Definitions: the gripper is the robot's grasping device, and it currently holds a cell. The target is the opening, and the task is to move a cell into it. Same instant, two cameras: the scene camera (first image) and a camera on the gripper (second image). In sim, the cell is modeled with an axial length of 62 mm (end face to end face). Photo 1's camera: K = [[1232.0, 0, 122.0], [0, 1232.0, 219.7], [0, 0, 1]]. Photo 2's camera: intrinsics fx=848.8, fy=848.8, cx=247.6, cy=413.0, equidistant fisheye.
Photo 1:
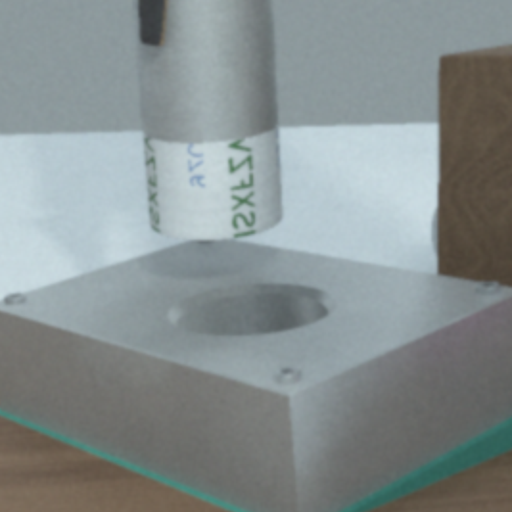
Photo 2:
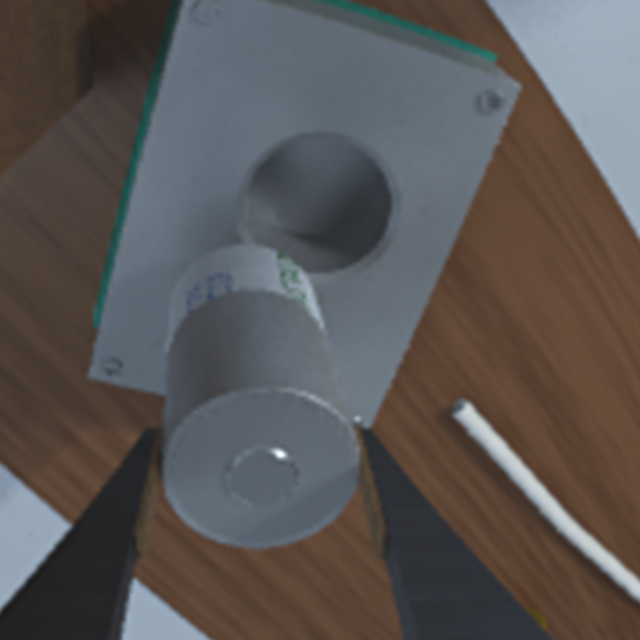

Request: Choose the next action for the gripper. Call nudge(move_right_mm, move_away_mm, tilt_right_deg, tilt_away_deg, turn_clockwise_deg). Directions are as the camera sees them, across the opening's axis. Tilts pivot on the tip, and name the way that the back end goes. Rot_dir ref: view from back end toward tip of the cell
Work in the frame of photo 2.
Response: nudge(19.9, -15.9, -3, 3, 0)
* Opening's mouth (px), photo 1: (251, 307)
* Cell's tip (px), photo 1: (216, 220)
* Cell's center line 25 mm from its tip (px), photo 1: (210, 122)
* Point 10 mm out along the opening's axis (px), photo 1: (247, 266)
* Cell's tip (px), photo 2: (242, 311)
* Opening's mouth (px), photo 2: (319, 211)
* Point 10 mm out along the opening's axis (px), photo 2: (323, 228)
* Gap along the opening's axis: 16 mm
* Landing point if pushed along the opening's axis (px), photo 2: (242, 280)
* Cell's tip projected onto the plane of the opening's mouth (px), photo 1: (221, 280)
